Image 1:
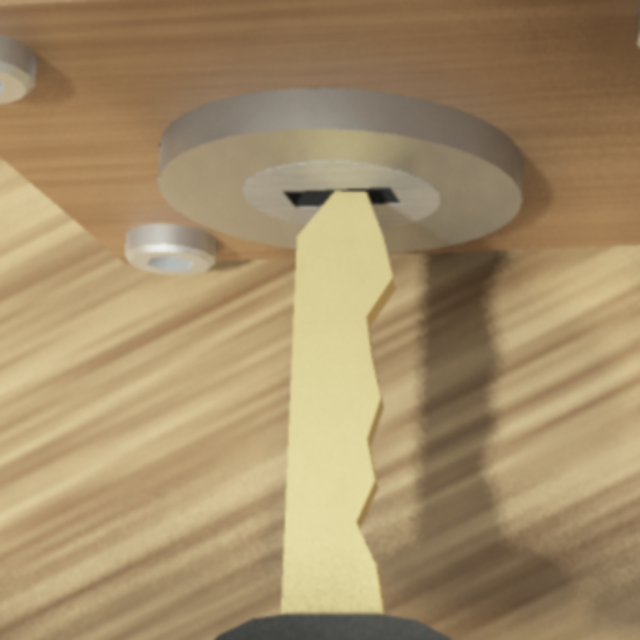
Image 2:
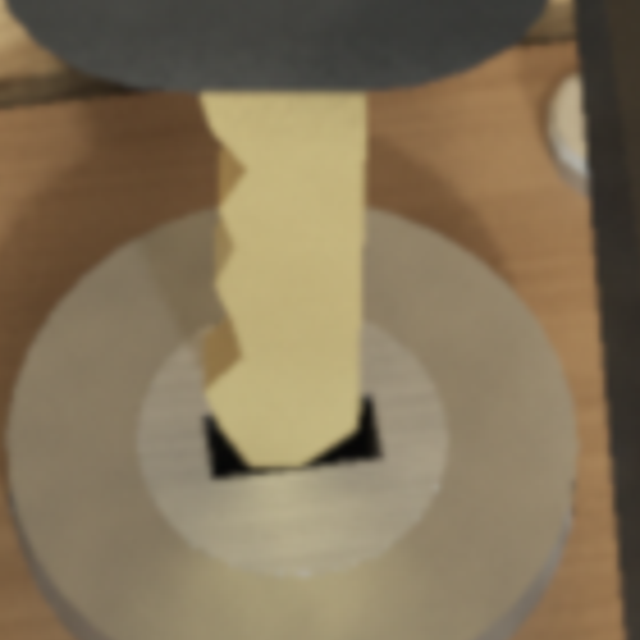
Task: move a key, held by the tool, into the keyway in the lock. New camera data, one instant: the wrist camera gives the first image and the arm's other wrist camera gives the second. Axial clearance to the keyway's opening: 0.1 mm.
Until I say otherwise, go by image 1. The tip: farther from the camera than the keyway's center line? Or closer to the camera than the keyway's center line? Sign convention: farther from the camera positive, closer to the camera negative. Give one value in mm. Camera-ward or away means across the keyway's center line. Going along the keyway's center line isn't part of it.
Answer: -0.2
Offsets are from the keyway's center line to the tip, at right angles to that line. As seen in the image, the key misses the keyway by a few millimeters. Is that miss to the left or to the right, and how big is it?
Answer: To the right, 0.7 mm
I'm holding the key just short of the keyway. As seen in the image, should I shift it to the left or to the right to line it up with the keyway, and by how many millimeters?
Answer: To the left, 0.7 mm
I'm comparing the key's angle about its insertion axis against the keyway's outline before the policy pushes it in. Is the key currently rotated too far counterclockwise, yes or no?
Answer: No.
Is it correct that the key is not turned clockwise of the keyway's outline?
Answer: No
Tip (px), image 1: (352, 198)
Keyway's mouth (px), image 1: (342, 196)
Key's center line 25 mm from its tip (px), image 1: (338, 590)
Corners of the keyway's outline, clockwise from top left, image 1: (282, 190), (390, 186), (401, 202), (295, 207)
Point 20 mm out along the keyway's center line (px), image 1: (330, 506)
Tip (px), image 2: (275, 438)
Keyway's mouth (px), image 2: (292, 437)
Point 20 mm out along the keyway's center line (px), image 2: (294, 156)
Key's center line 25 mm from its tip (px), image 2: (276, 78)
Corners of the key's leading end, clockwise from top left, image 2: (251, 410), (299, 410), (299, 466), (251, 466)
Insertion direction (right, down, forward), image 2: [0.00, 0.65, 0.76]
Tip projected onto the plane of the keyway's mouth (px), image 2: (275, 440)
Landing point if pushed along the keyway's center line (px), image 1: (352, 196)
